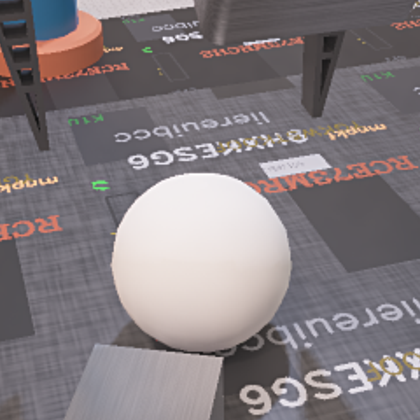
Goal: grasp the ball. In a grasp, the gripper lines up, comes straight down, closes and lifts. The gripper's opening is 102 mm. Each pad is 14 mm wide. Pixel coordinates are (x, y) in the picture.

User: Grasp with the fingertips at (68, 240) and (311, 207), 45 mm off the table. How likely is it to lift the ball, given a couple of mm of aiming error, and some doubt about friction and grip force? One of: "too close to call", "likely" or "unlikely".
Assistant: likely
